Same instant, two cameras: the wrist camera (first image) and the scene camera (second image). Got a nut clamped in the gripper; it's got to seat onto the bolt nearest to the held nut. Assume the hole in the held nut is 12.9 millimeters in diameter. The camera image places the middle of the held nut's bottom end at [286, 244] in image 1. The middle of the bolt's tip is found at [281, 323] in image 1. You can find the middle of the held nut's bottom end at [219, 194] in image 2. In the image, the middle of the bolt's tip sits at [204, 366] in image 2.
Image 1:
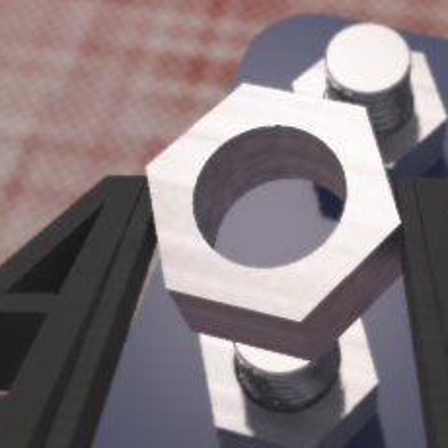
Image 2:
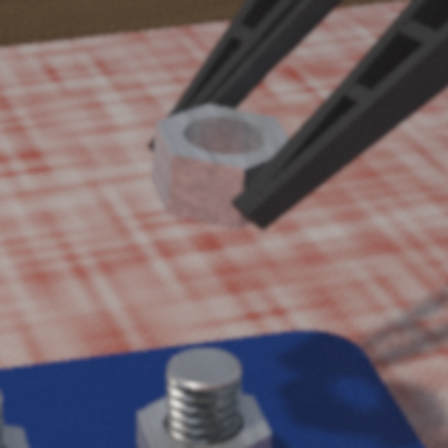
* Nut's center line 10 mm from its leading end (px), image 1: [270, 194]
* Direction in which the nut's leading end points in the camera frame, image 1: [0.09, 0.60, 0.80]
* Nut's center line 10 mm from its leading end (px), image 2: [225, 136]
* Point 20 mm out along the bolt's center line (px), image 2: [204, 252]
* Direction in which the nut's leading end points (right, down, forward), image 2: [-0.09, 0.92, 0.37]
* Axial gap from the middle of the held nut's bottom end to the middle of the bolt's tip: 27.7 mm
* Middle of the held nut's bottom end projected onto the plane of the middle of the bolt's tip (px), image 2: [218, 352]
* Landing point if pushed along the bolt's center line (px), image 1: [302, 358]
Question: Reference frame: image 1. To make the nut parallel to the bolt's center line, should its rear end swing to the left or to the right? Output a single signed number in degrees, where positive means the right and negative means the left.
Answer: +4
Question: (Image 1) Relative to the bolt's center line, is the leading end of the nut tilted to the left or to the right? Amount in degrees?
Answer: Right, 4 degrees
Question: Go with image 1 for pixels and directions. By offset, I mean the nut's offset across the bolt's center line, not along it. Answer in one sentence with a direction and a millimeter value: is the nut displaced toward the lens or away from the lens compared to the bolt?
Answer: It is displaced 4.4 mm toward the lens.
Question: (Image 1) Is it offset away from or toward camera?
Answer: Toward
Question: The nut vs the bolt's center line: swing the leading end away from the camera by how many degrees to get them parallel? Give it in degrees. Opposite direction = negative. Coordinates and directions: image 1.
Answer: -2
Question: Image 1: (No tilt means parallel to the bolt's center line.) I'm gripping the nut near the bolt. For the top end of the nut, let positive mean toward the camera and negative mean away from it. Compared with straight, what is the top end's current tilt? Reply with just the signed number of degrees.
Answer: 2
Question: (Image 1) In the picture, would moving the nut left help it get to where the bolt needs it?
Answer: Yes
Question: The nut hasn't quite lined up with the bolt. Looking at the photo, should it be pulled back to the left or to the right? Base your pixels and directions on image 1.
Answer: It should be pulled back to the left.
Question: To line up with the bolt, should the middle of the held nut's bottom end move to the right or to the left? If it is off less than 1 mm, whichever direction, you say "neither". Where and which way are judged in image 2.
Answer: Left
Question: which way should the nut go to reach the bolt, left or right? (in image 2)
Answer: left
